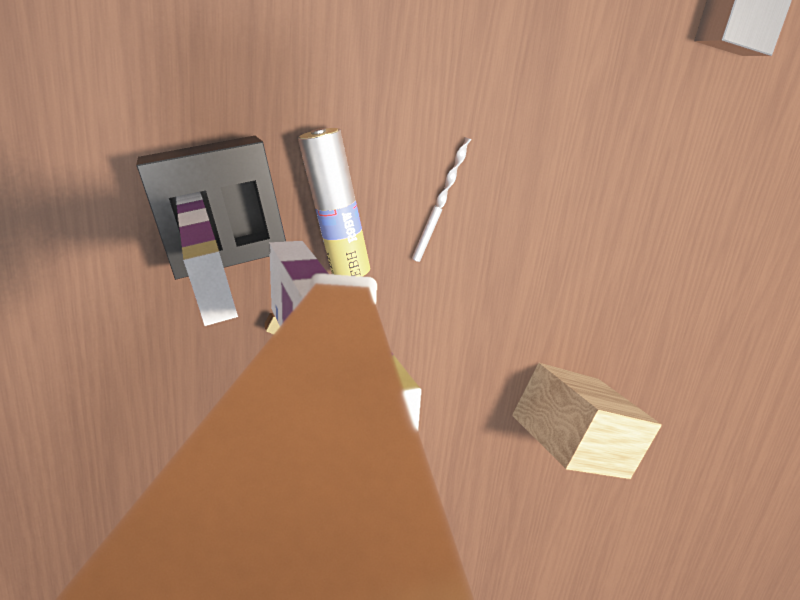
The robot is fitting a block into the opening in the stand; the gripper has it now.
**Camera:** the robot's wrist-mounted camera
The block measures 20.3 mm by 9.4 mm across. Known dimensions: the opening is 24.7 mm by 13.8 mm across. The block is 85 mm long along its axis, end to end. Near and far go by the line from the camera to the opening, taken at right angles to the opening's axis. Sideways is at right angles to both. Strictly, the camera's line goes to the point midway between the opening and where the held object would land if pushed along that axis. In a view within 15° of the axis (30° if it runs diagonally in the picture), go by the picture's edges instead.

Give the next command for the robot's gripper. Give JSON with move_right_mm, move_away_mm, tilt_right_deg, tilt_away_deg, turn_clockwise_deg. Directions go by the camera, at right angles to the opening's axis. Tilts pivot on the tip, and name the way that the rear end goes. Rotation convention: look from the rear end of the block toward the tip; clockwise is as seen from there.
{"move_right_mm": -1.4, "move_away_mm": -1.9, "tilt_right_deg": 0, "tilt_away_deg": 0, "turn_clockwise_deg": -11}
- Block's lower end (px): [286, 275]
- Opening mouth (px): [246, 214]
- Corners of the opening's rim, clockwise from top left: [220, 187], [255, 180], [270, 238], [236, 246]
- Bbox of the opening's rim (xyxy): [220, 180, 270, 246]
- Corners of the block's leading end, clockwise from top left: [269, 242], [302, 240], [303, 305], [271, 308]
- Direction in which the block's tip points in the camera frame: [-0.38, -0.37, 0.85]
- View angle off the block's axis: 22°
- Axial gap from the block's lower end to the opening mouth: 72.2 mm
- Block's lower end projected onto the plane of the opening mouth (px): [251, 216]
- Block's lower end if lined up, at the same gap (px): [279, 272]
